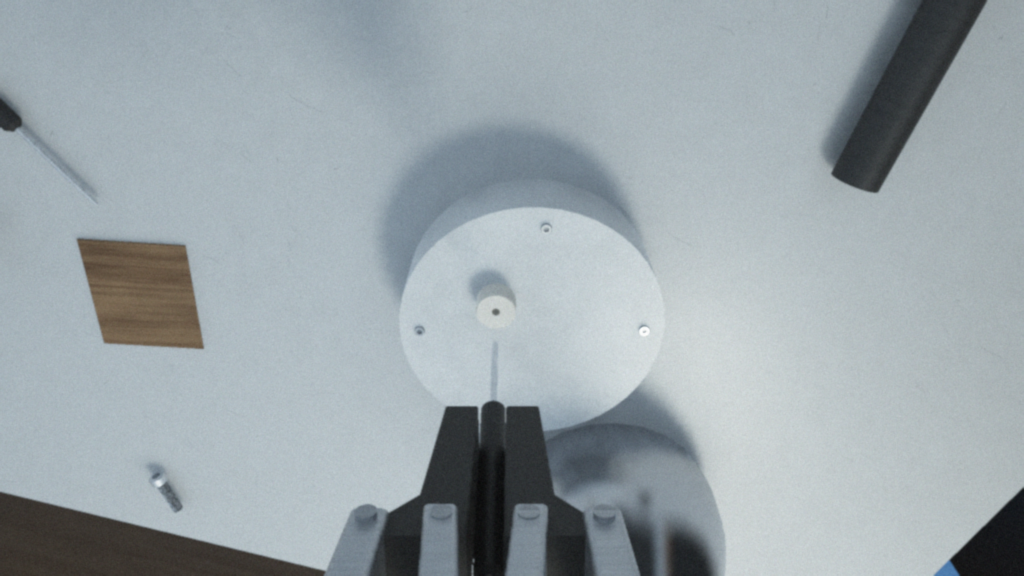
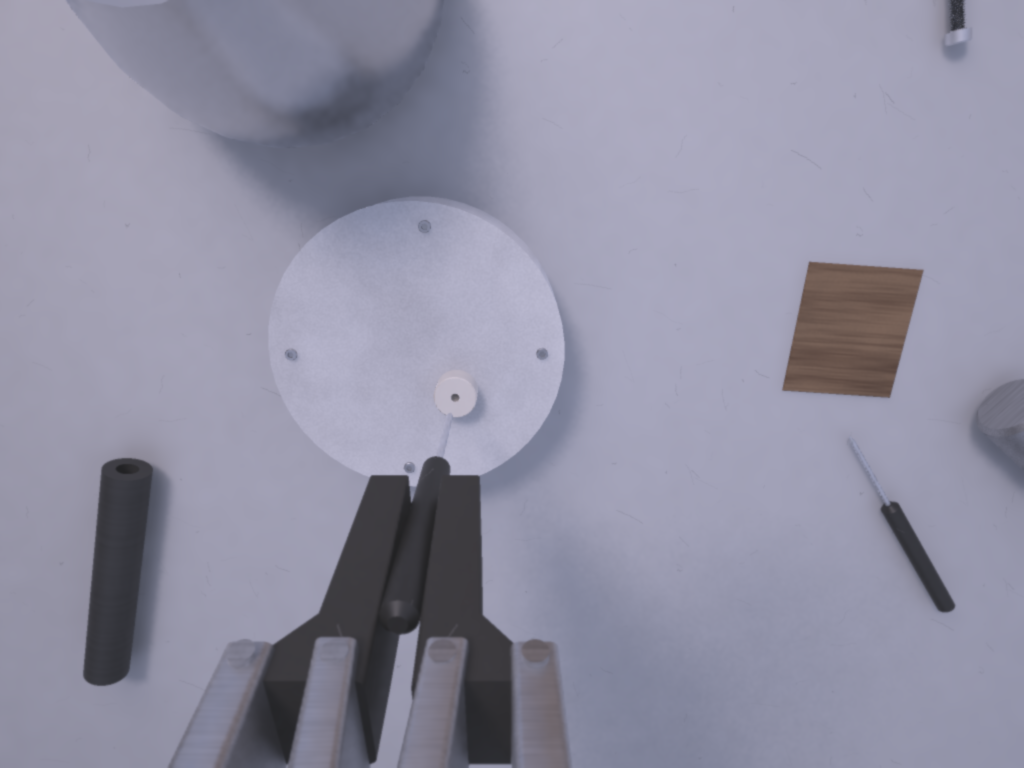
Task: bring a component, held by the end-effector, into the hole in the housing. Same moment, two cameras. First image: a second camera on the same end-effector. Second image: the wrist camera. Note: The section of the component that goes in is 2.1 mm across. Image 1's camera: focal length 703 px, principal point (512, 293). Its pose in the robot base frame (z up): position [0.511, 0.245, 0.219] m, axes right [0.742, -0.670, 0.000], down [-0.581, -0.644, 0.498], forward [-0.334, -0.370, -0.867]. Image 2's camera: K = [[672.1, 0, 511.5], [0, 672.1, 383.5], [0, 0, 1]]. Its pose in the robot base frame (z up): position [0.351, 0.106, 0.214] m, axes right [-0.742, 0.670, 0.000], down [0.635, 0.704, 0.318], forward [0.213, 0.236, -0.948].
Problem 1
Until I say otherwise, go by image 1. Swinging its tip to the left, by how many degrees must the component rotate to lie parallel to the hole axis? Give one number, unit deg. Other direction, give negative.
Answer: 0
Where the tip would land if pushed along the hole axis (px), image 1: (496, 314)
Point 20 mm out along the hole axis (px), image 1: (494, 342)
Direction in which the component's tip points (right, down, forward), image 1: [-0.01, -0.48, 0.88]
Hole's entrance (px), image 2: (455, 397)
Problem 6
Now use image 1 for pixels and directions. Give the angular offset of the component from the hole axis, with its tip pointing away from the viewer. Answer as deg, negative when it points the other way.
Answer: +1
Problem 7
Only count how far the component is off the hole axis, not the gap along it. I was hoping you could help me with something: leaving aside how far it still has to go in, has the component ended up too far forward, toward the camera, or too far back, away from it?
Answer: back
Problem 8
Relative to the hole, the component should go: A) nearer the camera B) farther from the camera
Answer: A
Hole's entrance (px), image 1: (495, 312)
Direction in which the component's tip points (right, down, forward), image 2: [0.01, -0.34, 0.94]
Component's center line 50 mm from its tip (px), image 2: (431, 489)
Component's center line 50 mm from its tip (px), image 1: (492, 435)
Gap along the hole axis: 17 mm
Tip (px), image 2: (450, 412)
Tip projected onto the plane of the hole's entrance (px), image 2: (454, 395)
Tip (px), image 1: (495, 339)
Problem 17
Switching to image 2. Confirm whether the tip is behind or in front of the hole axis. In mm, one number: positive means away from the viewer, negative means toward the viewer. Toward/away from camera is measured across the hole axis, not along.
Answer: -1
